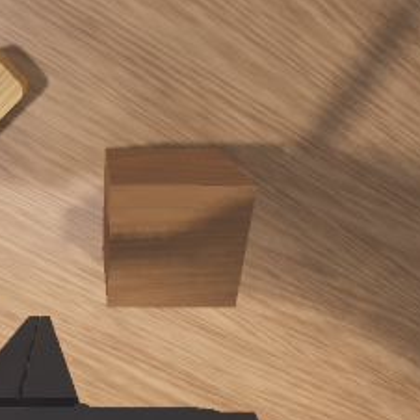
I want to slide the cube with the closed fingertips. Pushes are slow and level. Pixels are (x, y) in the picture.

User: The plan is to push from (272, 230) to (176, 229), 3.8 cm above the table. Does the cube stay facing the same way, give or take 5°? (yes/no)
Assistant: yes
